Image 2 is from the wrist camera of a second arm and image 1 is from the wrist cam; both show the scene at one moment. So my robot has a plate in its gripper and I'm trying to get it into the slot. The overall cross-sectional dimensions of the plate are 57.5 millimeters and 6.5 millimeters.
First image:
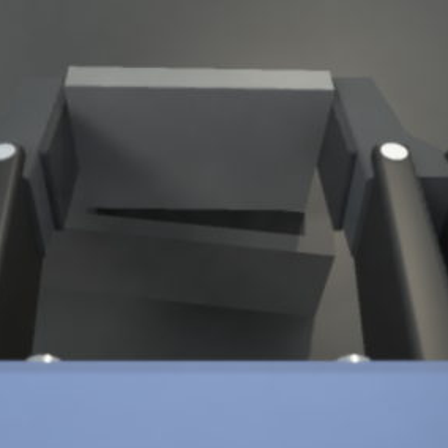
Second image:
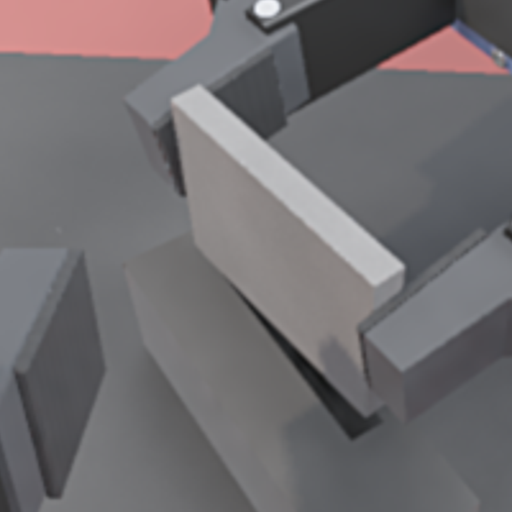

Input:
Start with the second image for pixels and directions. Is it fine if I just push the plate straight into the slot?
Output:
No. Turn the plate 6.4° clockwise, as seen from its rear end. Then guide it straight in.
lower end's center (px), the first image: x=195, y=199
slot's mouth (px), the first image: x=196, y=212
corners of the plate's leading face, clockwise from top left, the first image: x=89, y=188, x=301, y=191, x=305, y=210, x=86, y=208
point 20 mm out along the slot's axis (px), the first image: x=197, y=163
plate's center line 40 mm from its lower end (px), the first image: x=199, y=83
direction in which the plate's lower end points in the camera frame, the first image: [-0.02, 0.71, 0.70]
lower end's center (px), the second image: x=287, y=318
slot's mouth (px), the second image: x=289, y=331
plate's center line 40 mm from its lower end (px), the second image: x=280, y=183
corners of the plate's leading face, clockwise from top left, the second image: x=195, y=246, x=219, y=231, x=390, y=400, x=365, y=418
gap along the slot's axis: 5.2 mm
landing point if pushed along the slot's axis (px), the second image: x=288, y=333
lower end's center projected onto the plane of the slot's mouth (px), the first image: x=195, y=211
